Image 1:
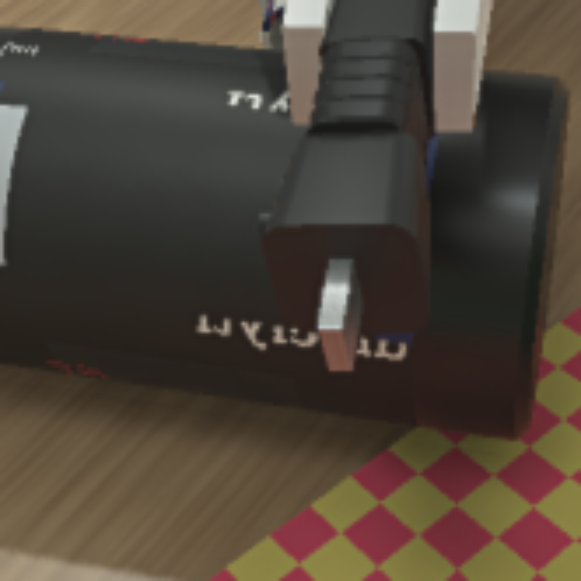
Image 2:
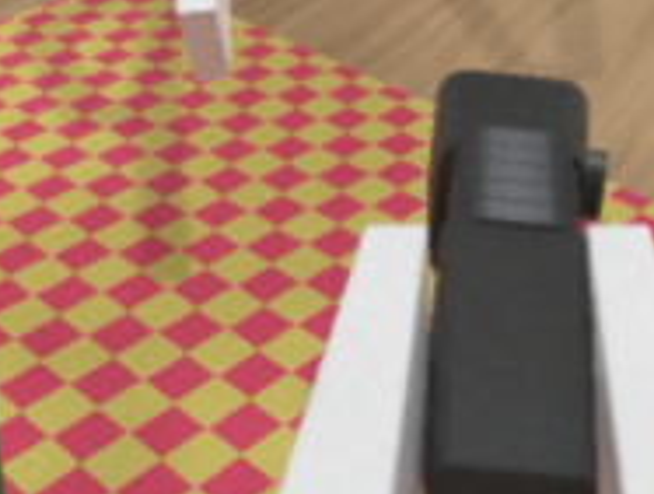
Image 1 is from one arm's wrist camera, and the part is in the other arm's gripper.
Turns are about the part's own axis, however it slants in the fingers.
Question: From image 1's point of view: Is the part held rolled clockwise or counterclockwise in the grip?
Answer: counterclockwise
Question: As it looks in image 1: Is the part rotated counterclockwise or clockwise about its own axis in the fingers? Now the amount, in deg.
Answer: counterclockwise, 6.5 degrees
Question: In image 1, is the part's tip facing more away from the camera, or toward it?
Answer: toward
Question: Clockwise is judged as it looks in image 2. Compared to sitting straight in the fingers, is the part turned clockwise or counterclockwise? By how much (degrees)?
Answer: clockwise, 6.5 degrees
